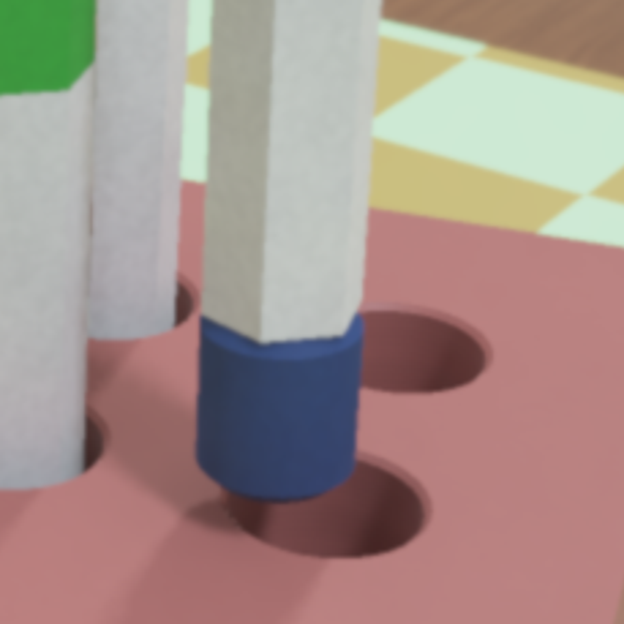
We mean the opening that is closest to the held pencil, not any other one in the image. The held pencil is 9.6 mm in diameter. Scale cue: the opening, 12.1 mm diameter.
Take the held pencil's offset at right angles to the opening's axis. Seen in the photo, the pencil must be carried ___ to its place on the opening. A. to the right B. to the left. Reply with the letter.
A

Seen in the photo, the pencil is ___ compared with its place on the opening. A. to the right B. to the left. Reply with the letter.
B

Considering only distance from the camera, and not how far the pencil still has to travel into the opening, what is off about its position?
It is too close to the camera

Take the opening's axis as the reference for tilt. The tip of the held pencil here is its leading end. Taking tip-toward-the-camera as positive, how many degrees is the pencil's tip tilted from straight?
2 degrees

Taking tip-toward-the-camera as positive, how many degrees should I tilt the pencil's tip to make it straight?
-2 degrees

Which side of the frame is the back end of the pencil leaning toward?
Left
